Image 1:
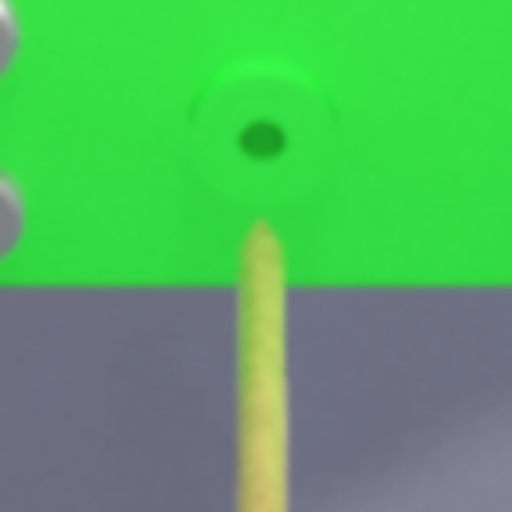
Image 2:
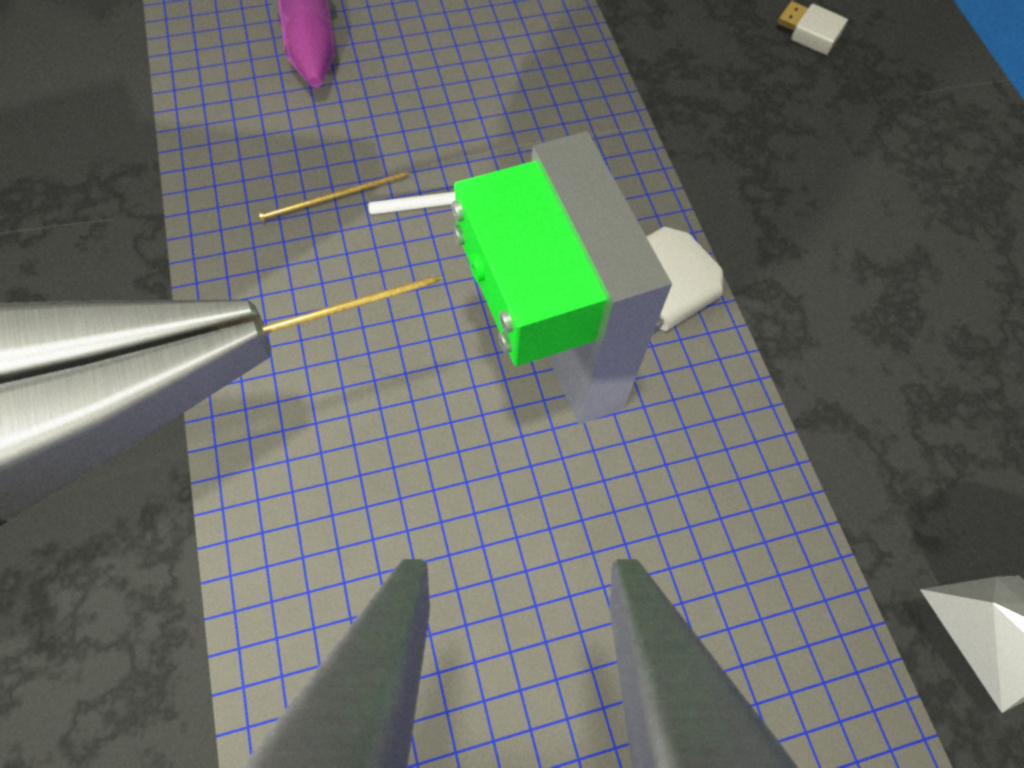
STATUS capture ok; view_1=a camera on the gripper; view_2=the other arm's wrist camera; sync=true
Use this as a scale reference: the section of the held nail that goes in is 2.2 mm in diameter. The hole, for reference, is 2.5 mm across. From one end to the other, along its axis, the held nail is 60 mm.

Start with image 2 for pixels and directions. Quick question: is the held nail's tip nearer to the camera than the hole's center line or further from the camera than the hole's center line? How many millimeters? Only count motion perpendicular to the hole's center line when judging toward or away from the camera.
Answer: 0.0 mm
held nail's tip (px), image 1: [261, 221]
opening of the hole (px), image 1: [262, 141]
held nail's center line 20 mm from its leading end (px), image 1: [261, 437]
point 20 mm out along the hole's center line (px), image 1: [262, 339]
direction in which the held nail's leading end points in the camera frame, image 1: [0.00, -0.41, 0.91]
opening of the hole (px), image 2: [473, 268]
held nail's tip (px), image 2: [443, 277]
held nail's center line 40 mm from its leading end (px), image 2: [300, 319]
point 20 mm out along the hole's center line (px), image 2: [404, 289]
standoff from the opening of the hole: 8.8 mm
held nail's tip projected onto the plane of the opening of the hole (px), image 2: [473, 268]
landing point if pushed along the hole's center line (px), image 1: [261, 139]
